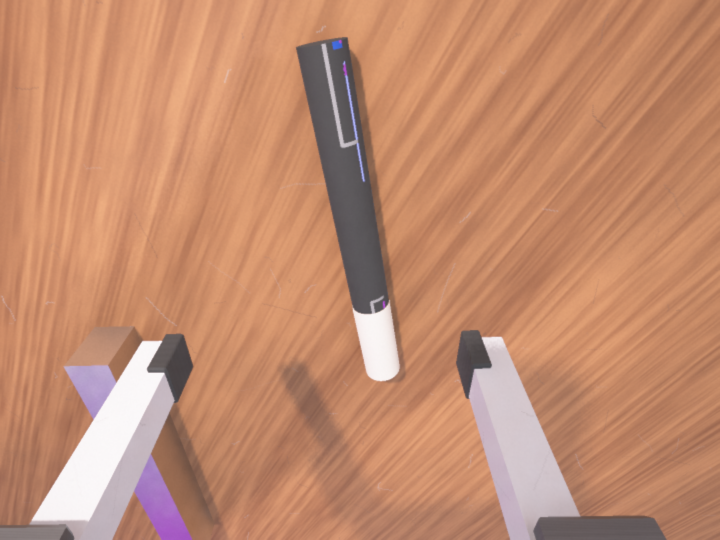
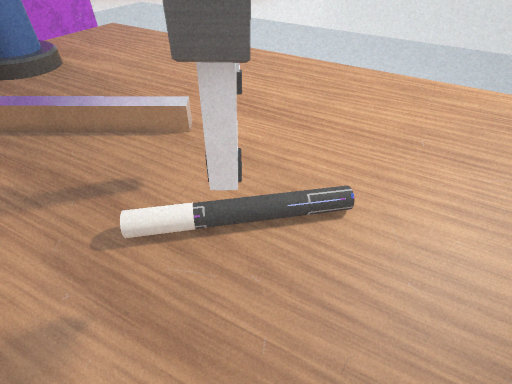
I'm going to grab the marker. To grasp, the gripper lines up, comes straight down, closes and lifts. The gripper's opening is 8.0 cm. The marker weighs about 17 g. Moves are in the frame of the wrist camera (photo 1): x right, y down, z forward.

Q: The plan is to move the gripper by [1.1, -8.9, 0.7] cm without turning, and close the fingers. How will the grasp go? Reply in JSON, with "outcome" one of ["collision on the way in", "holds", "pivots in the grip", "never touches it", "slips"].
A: {"outcome": "holds"}

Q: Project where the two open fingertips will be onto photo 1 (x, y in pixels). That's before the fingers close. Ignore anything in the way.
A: [233, 61] and [487, 60]

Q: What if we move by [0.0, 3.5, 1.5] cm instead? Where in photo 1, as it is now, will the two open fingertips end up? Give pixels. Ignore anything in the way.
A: [207, 447] and [447, 443]

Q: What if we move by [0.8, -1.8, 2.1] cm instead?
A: [236, 287] and [466, 285]

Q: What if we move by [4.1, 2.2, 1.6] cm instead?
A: [330, 407] and [567, 403]

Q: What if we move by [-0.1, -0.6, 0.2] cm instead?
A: [190, 327] and [453, 324]

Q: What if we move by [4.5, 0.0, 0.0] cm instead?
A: [340, 350] and [608, 347]

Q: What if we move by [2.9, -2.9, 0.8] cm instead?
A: [291, 253] and [542, 250]

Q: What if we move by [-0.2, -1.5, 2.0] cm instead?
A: [207, 294] and [440, 292]
